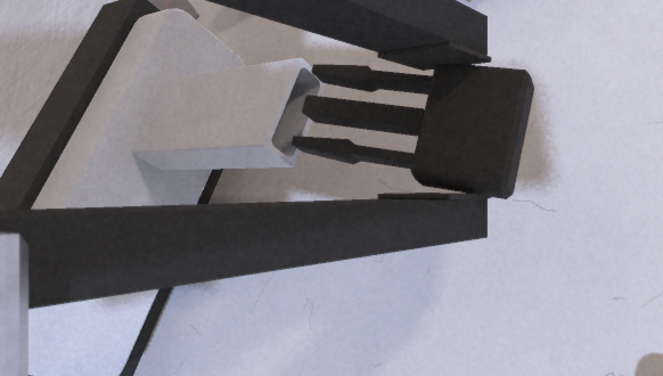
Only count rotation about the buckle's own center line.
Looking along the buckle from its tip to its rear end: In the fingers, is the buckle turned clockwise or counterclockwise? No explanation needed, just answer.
counterclockwise
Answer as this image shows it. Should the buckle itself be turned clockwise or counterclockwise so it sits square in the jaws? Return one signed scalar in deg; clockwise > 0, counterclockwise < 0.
-15
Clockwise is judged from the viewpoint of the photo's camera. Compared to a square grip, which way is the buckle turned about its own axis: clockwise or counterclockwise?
clockwise
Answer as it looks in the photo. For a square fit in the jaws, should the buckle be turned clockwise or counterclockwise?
counterclockwise
